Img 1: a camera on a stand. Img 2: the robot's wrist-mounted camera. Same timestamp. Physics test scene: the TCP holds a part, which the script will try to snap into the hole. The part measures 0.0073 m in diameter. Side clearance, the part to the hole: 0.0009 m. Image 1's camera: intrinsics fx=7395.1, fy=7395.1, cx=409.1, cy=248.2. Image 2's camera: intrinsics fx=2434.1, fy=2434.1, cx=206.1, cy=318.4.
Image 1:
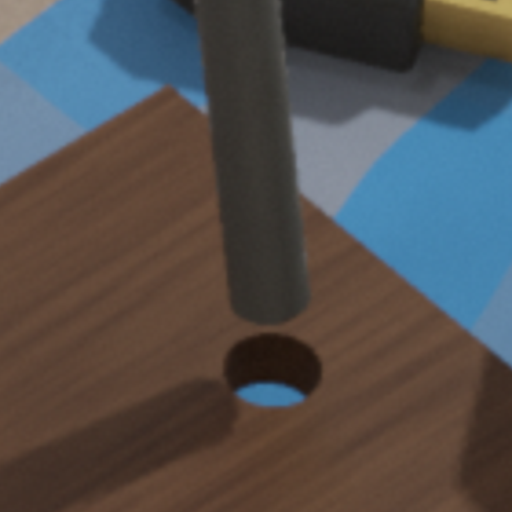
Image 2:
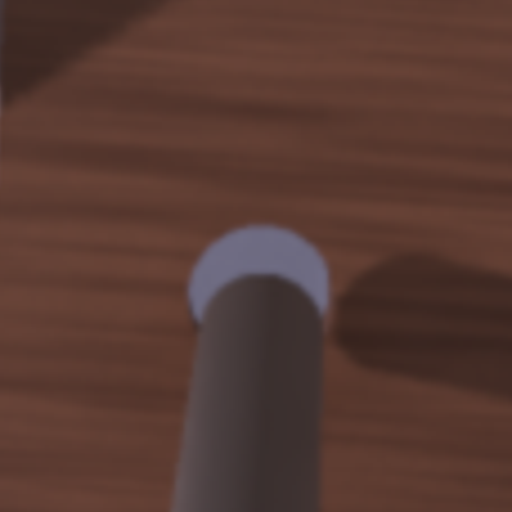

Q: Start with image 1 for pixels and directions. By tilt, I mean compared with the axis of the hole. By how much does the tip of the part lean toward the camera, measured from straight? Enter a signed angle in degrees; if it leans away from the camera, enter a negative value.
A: 11.9°
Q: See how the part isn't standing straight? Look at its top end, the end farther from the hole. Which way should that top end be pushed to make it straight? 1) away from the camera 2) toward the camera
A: 2
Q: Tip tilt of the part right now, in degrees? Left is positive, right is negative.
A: -9.0°
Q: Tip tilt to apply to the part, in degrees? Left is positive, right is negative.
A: +9.0°
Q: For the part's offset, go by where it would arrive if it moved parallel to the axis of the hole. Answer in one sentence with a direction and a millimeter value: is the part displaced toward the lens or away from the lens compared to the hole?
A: It is displaced 0.6 mm away from the lens.
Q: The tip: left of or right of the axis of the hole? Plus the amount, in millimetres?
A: left, 0.6 mm
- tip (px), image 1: [271, 308]
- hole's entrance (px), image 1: [272, 369]
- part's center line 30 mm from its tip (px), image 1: [239, 23]
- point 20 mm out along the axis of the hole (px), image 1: [284, 213]
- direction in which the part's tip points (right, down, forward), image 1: [0.08, 0.83, 0.55]
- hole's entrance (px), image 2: [261, 299]
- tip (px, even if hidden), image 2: [262, 326]
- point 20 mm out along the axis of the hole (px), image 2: [269, 338]
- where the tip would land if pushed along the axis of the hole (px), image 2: [259, 312]
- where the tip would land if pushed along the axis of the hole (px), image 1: [266, 364]
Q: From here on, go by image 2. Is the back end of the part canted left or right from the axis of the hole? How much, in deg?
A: left, 3.1°
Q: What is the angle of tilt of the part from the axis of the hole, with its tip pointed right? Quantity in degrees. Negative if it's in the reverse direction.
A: 3.1
